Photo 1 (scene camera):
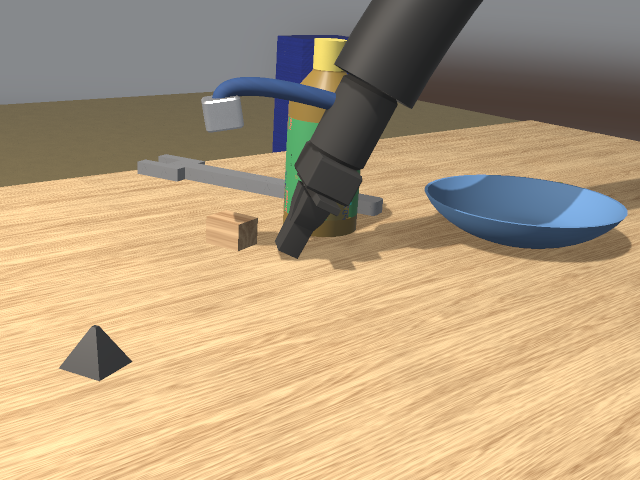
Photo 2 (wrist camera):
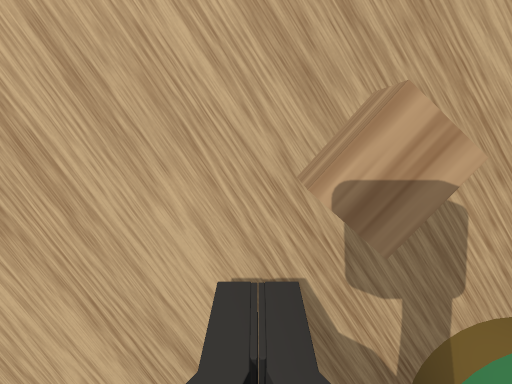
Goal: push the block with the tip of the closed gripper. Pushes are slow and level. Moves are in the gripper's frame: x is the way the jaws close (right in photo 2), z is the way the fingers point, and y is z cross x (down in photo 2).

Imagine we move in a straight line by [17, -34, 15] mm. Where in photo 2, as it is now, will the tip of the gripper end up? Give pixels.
[317, 180]

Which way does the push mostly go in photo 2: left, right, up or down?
up

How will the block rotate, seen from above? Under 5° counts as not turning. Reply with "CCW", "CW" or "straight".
CW

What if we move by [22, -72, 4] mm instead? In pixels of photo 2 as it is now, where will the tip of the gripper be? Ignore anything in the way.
[373, 44]
